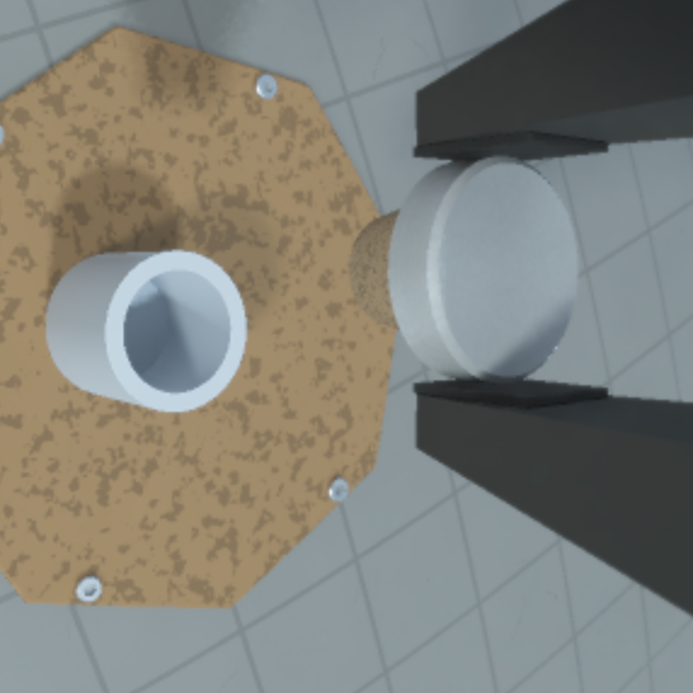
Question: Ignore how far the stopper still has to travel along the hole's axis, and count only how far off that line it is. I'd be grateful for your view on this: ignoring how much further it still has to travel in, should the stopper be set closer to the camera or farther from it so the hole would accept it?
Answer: closer
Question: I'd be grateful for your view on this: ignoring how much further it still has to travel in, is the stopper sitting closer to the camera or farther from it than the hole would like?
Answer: farther
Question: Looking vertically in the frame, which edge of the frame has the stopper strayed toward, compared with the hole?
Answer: The top edge
